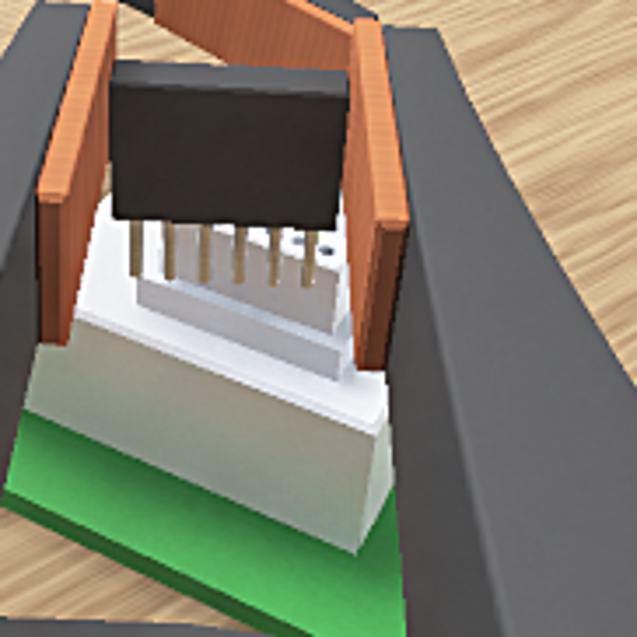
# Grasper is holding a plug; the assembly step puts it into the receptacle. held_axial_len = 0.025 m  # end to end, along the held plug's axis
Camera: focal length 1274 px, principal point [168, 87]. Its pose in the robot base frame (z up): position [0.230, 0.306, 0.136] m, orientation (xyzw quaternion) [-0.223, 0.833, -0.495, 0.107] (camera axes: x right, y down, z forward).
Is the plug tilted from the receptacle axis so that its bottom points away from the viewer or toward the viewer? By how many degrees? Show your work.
Bottom at [221, 279]
20 mm back along its center line: [227, 117]
If it were straight, that would be at [234, 111]
The difference has a component of 6.4 px toward the viewer
At about 5.34 px/mm, that's 6.4 / 5.34 = 1.2 mm
Its back end leans asin(1.2 / 20) = 3° that way, so its bottom points away from the viewer
=> away, 3°

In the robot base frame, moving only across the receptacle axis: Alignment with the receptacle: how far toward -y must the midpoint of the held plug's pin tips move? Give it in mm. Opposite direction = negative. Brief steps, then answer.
Move to the right ≈ 3.5 mm, along [-0.92, -0.39, 0.00]
Move away from the viewer ≈ 19.2 mm, along [0.39, -0.92, 0.00]
y: 3.5 × -0.39 + 19.2 × -0.92 = -19.0 mm
=> 19.0

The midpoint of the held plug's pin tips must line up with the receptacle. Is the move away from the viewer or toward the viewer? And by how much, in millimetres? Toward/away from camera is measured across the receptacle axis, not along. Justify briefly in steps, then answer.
Bottom at [221, 279], receptacle at [258, 226]
Gap along the axis ≈ 6.5 mm
Pushed straight in, it lands at [217, 328]
Its miss has a component of 105.6 px toward the viewer
Scale that way ≈ 5.5 px/mm
Offset = 105.6 / 5.5 = 19.2 mm
=> away, 19.2 mm

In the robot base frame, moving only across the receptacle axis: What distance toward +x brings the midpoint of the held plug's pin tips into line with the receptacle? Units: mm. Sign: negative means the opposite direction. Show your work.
Move to the right ≈ 3.5 mm, along [-0.92, -0.39, 0.00]
Move away from the viewer ≈ 19.2 mm, along [0.39, -0.92, 0.00]
x: 3.5 × -0.92 + 19.2 × 0.39 = 4.3 mm
=> 4.3

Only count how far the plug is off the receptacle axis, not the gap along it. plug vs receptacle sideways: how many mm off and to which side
3.5 mm, left

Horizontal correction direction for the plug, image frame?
right

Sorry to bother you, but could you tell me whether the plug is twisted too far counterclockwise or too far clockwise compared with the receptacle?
Counterclockwise

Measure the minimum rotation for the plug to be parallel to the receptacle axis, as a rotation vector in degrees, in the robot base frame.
[4, 0, 0]

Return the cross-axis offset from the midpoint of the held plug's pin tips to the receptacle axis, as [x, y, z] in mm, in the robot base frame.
[4.1, -19.1, 0.0]
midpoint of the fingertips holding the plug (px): [231, 75]
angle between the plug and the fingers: 87°
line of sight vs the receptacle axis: 55°
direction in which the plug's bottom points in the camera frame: [-0.01, 0.84, 0.54]
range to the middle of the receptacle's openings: 15.1 cm
